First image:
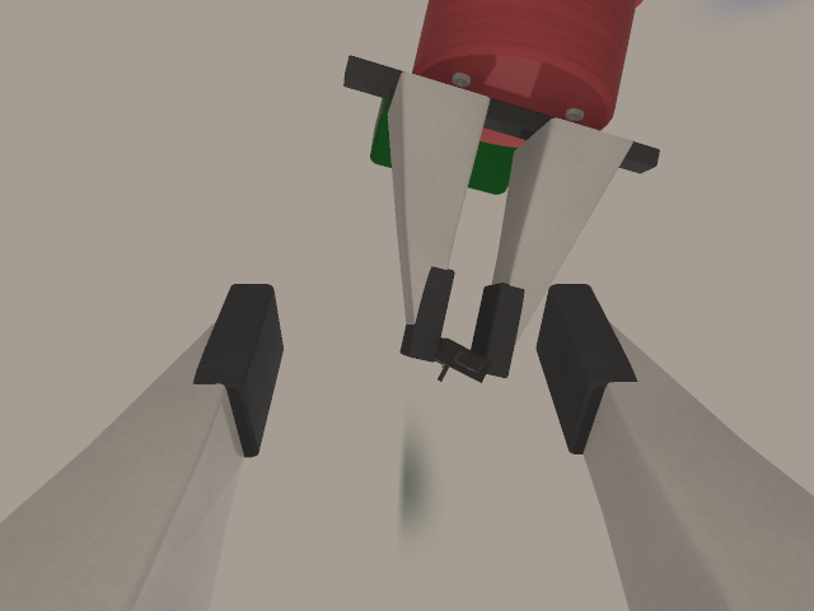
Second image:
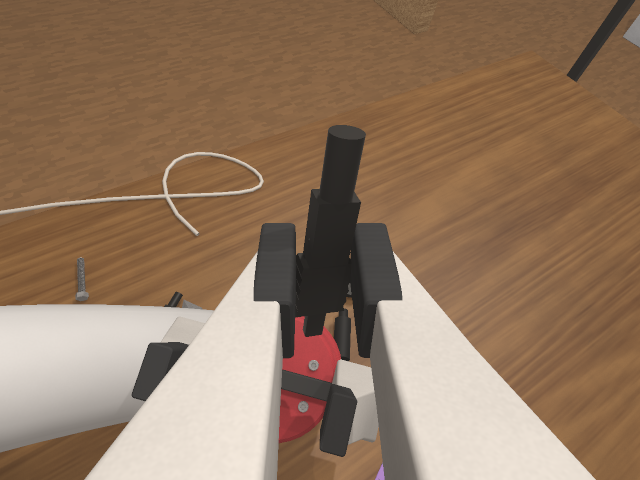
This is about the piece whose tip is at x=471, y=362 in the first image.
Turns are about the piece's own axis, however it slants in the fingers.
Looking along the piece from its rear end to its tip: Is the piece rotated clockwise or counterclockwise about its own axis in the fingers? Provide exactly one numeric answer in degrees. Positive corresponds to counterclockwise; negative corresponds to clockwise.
15
